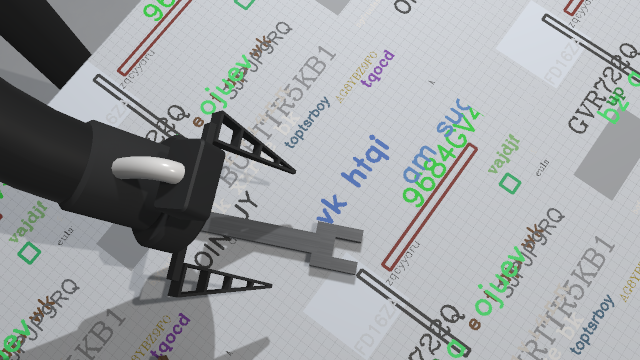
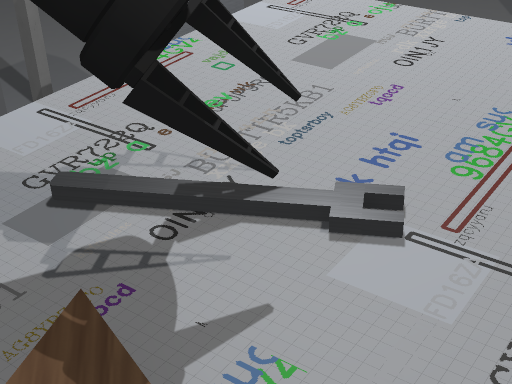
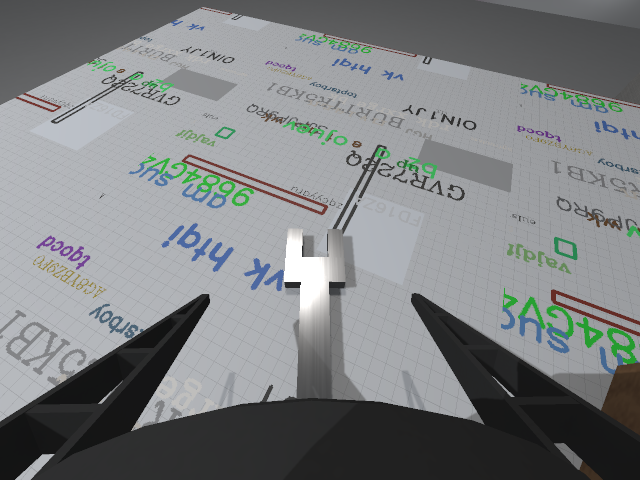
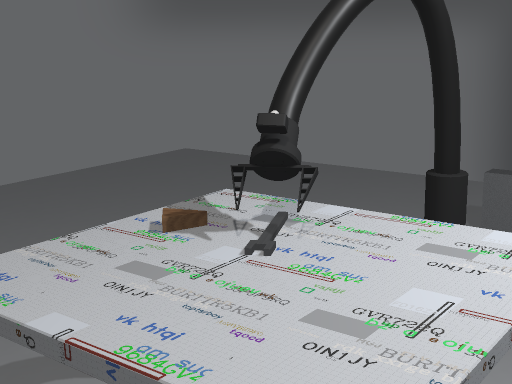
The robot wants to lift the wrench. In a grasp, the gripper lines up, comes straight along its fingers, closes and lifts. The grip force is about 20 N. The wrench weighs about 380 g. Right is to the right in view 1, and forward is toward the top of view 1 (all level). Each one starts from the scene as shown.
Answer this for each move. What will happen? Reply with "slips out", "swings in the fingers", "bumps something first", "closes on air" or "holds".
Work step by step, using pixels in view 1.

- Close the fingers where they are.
Open fingertips: [271, 283] and [294, 174]
Their height above the table: 51 mm
Way in: clear.
Between the pads: nothing. They close 51 mm to the side of it.
Answer: closes on air

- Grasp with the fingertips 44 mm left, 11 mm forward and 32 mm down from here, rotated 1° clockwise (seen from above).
Open fingertips: [222, 273] and [246, 170]
Their height above the table: 19 mm
Way in: clear.
Between the pads: nothing. They close 9 mm to the side of it.
Answer: closes on air

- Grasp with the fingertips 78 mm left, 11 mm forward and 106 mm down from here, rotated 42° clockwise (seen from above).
Open fingertips: [172, 261] and [249, 205]
Their height above the table: -55 mm
Way in: a finger hits the table at [201, 138].
Answer: bumps something first
